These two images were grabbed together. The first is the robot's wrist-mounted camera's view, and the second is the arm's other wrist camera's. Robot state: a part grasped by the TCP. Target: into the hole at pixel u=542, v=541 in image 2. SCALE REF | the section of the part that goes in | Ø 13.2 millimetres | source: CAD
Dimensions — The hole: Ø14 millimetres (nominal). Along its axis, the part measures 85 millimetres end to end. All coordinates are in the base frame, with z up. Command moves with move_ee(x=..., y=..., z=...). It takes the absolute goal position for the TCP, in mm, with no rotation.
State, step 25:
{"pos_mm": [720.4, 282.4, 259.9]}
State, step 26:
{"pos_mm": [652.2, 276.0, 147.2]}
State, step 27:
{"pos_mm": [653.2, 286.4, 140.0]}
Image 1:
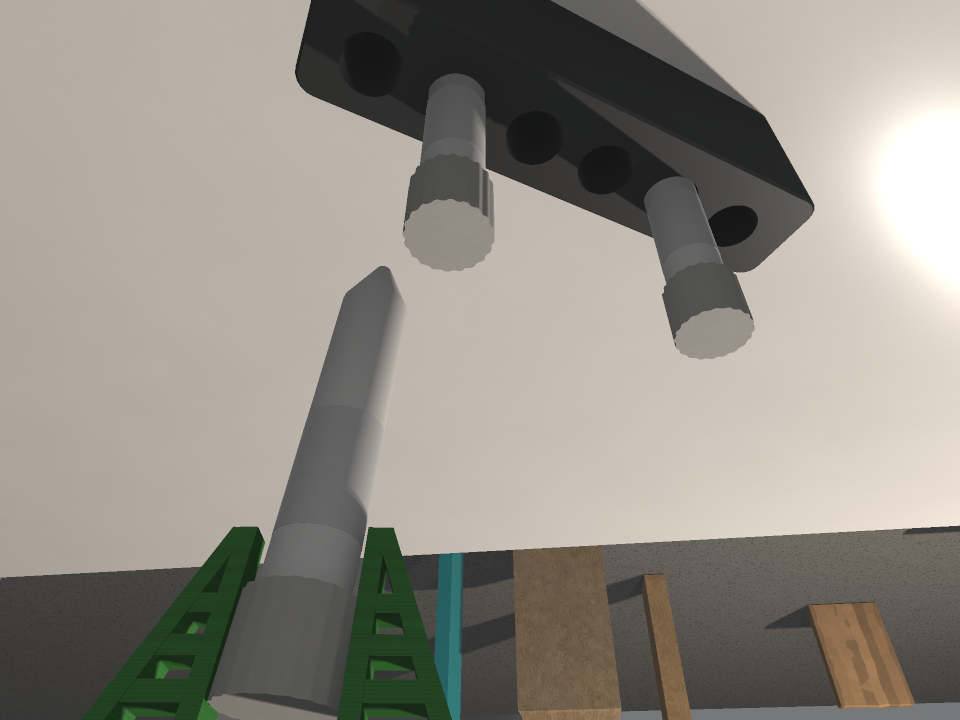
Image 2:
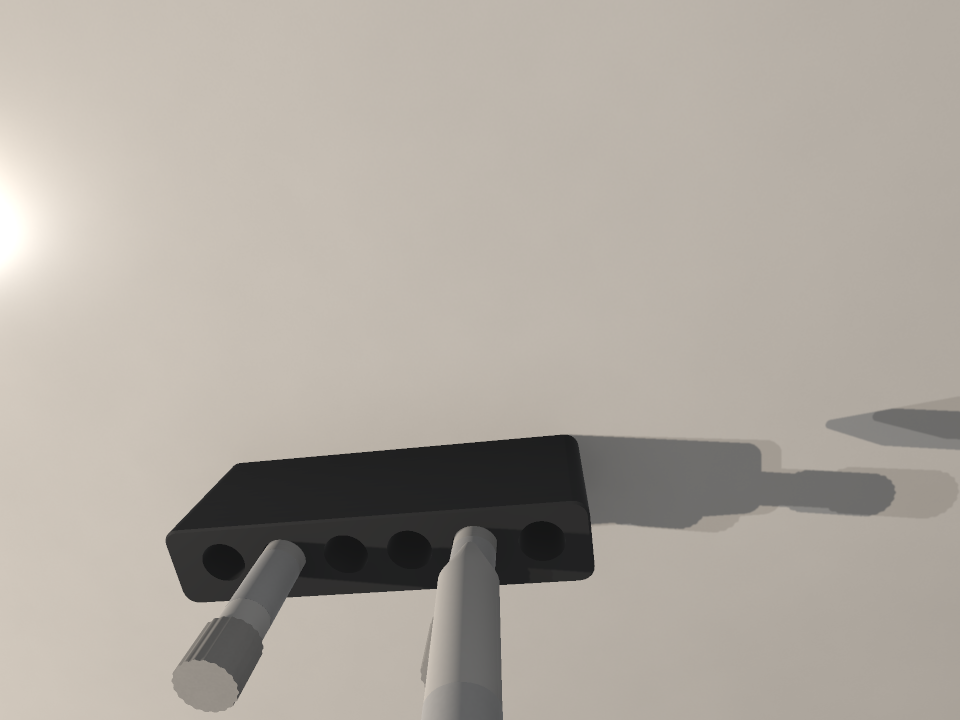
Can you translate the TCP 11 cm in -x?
move_ee(x=543.2, y=286.4, z=140.0)
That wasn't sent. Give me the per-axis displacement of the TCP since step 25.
[-67.2, 4.0, -119.9]
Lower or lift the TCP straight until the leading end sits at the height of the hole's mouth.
move_ee(x=653.2, y=286.4, z=105.5)
